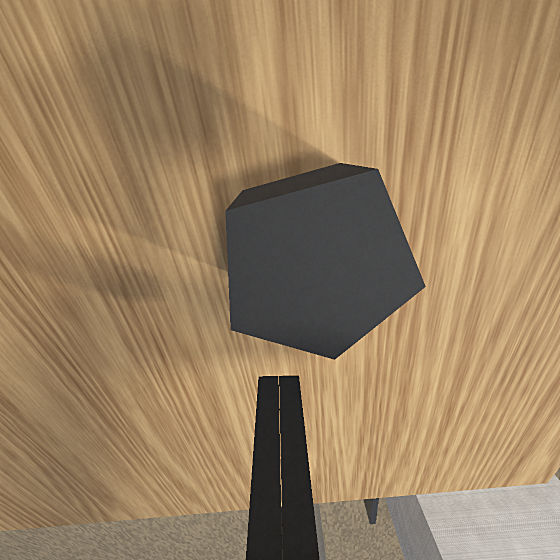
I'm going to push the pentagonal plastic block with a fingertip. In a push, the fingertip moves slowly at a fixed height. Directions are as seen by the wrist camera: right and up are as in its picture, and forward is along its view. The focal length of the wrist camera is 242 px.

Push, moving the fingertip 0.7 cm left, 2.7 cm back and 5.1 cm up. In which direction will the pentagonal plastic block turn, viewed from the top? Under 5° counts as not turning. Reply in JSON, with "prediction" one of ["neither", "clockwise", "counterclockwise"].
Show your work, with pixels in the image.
The push goes from [278, 383] to [258, 264].
In the image, it goes mostly up.
The center of mass is at [310, 257]. Projected to the push's height, it's at [316, 274].
The push's line passes left of the center of mass.
Pushing up, left of the center of mass, turns it clockwise.
Answer: {"prediction": "clockwise"}

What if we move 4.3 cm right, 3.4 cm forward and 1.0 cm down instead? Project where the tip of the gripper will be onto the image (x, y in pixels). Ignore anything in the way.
[353, 375]

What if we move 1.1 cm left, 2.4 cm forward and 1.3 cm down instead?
[258, 388]
